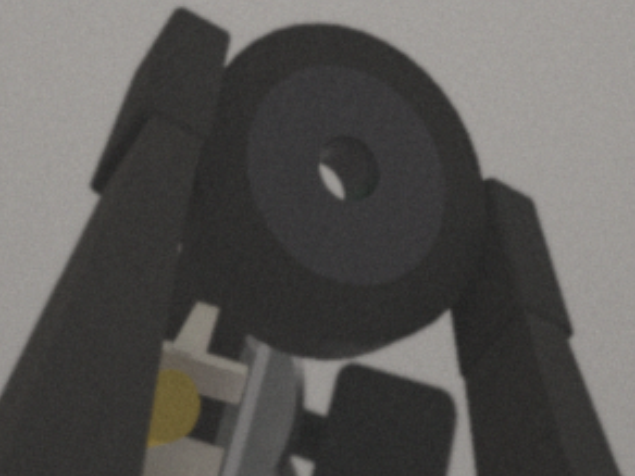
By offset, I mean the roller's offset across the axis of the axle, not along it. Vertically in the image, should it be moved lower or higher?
Lower
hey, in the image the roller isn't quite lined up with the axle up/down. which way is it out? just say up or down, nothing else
up
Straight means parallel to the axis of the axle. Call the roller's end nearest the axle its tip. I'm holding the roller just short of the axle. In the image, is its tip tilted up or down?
Down
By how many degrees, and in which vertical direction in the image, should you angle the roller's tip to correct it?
3° up
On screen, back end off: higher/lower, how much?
Higher, 3°
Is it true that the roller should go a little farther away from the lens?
No
